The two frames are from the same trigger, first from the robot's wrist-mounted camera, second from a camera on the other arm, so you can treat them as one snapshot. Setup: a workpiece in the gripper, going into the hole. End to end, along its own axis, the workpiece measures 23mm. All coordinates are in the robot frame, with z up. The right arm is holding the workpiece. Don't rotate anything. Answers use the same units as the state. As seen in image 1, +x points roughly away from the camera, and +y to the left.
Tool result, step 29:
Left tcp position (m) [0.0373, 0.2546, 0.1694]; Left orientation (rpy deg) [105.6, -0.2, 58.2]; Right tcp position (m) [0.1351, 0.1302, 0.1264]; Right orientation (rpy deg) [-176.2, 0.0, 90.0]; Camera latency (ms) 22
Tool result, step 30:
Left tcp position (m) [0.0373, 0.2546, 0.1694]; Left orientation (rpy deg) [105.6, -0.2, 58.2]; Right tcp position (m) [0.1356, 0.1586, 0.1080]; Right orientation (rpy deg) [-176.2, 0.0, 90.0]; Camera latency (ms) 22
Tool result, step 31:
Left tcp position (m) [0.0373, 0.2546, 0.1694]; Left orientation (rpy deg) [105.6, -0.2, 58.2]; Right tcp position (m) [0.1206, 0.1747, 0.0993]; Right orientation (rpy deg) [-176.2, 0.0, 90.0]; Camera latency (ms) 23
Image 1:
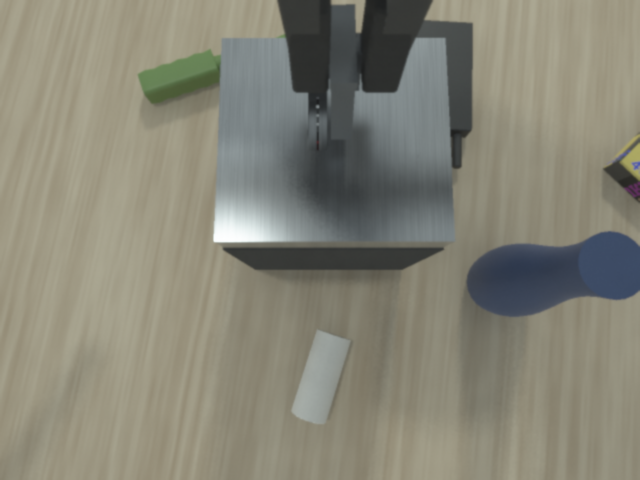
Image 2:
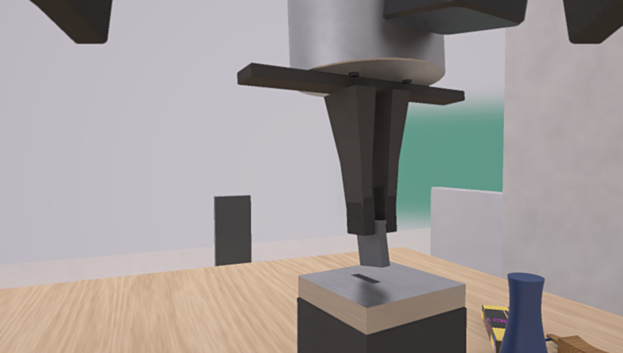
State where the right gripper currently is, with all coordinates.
[0.1206, 0.1747, 0.0993]

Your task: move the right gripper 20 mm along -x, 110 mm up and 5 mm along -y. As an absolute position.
[0.1006, 0.1697, 0.2093]

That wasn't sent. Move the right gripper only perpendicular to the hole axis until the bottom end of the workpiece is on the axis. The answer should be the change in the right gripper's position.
[0.0002, 0.0058, 0.0000]

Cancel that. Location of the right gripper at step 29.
[0.1351, 0.1302, 0.1264]
